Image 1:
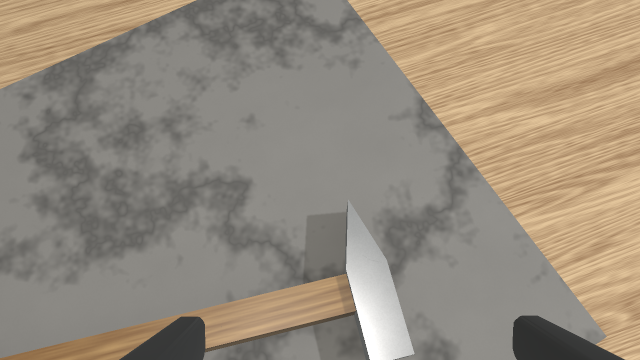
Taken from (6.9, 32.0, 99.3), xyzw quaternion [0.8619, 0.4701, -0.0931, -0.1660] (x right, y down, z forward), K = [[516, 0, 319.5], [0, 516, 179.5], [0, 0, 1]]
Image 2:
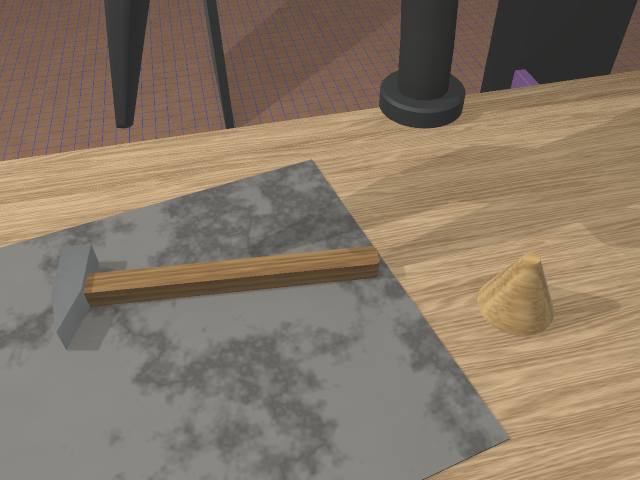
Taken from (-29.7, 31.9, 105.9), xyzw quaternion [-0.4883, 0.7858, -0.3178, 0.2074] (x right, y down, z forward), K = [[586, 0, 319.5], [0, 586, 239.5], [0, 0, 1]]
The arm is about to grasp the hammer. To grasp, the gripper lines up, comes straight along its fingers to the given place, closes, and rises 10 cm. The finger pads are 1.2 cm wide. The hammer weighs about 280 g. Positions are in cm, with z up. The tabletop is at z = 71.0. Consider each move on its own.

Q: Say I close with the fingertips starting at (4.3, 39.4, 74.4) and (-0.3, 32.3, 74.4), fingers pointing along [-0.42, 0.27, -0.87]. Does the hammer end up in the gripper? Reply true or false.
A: false

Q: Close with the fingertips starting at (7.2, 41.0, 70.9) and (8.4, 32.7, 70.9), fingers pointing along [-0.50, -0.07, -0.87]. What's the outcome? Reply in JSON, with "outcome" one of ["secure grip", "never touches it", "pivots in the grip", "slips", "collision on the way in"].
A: {"outcome": "collision on the way in"}

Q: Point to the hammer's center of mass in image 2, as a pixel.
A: (98, 284)

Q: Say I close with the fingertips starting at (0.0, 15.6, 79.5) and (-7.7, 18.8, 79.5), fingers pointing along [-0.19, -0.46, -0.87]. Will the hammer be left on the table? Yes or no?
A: Yes

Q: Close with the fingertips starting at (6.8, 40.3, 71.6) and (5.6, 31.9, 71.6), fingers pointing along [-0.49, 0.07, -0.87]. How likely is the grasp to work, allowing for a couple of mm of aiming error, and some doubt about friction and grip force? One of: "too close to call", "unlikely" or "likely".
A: likely
